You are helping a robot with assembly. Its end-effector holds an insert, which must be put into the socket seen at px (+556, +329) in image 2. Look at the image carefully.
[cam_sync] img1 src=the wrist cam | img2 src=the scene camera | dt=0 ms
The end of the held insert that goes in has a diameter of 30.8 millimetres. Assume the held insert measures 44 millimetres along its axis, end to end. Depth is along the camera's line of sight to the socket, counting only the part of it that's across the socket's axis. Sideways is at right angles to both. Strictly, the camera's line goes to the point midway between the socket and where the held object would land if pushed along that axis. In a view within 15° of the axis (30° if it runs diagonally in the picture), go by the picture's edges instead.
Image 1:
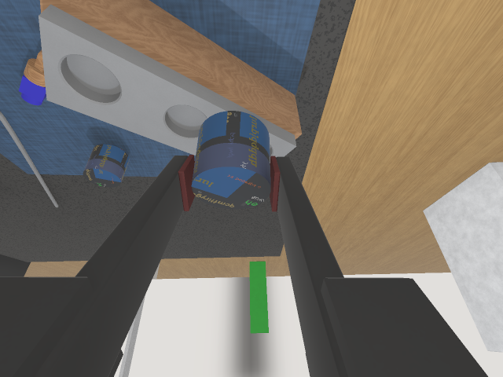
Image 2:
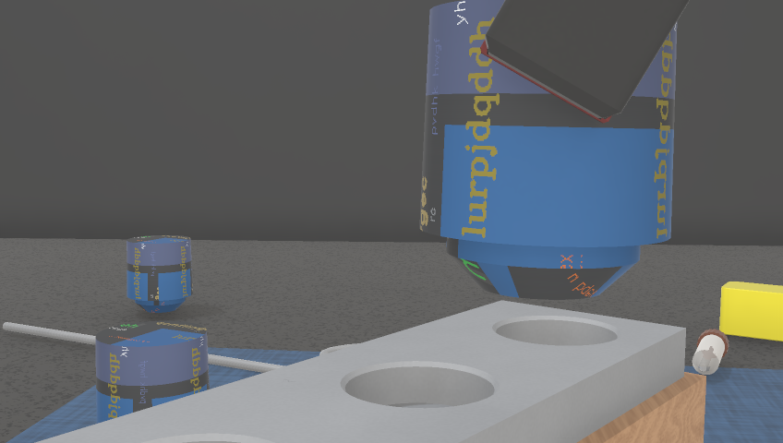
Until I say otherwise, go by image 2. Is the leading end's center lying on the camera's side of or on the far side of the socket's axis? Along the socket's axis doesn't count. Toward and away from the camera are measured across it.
camera's side
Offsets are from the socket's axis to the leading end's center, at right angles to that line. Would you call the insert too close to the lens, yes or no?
Yes
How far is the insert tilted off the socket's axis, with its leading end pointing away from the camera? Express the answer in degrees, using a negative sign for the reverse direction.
-1
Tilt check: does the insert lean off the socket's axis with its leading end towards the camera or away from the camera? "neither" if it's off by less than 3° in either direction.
neither
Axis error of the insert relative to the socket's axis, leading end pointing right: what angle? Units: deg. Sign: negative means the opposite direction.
-1
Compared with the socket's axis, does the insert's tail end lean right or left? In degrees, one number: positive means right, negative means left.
1
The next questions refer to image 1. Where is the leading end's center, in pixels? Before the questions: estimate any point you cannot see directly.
(235, 128)
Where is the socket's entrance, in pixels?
(91, 82)
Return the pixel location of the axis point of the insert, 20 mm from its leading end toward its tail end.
(233, 153)
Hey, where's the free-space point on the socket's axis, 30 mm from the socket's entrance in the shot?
(71, 115)
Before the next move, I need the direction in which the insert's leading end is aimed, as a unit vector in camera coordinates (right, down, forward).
[0.00, -0.84, 0.54]
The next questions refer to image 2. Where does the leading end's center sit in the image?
(540, 288)
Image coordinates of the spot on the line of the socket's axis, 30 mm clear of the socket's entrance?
(559, 214)
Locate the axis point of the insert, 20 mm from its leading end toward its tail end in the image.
(544, 165)
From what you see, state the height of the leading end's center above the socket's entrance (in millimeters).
28
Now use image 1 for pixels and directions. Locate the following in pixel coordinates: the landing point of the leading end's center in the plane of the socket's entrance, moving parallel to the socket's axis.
(235, 98)
